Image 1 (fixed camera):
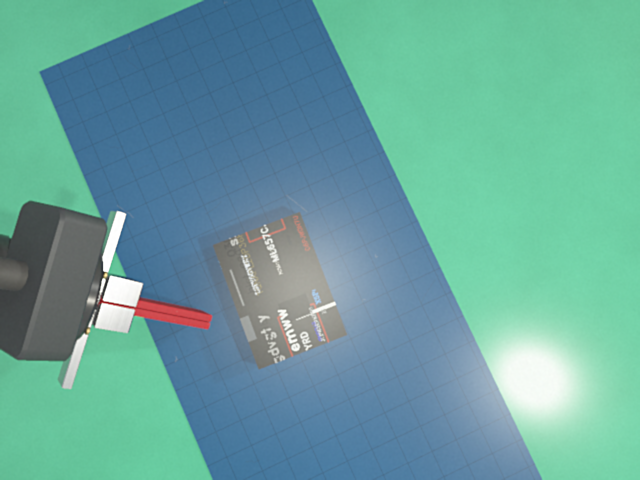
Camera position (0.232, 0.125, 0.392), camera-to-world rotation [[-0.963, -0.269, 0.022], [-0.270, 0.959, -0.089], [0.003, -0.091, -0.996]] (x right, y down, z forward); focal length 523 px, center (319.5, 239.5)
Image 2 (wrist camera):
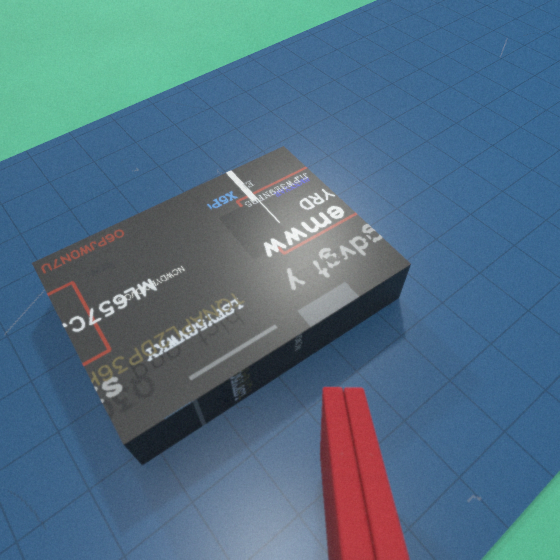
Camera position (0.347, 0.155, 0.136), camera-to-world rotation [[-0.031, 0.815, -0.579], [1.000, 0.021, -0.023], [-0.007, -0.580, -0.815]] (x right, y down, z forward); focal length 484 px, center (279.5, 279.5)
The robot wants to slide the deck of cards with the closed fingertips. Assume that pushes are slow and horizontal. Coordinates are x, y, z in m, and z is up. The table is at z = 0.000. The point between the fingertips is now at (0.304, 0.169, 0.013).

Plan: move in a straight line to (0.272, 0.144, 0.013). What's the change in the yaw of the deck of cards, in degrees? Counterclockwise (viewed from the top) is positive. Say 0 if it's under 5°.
0
